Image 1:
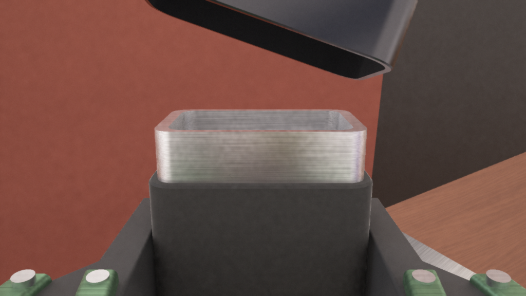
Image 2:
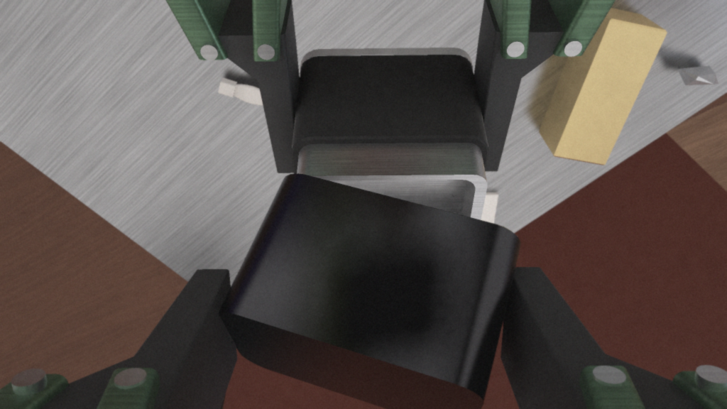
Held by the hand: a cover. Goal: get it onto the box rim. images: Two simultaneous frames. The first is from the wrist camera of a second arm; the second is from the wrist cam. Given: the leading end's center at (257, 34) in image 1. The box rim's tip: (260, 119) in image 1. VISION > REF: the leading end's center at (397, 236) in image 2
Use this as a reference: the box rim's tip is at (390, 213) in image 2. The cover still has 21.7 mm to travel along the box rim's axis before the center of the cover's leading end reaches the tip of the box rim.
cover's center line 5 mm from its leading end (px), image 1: (265, 12)
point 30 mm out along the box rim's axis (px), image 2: (394, 304)
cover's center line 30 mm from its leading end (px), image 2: (355, 353)
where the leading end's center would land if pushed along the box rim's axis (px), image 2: (394, 172)
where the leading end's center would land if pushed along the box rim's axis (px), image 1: (258, 132)
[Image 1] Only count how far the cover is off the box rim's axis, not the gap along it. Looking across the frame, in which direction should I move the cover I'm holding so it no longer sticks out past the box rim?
To the right.
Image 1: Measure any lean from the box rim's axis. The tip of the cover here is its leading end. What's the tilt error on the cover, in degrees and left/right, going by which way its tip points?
19° left
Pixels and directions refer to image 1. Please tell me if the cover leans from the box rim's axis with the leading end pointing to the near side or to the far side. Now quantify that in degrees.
near side, 11 degrees
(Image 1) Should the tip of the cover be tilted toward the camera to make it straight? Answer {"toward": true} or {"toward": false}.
{"toward": false}
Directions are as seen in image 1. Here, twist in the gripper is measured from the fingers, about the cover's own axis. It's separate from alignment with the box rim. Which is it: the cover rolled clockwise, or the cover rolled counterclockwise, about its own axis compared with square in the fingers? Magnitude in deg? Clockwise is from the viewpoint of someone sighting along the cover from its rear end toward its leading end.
counterclockwise, 2 degrees
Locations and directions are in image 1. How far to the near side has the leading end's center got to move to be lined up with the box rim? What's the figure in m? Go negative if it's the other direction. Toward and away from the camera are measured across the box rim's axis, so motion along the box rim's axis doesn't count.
-0.0158
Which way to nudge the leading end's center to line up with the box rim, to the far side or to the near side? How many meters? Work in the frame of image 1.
far side, 0.0158 m
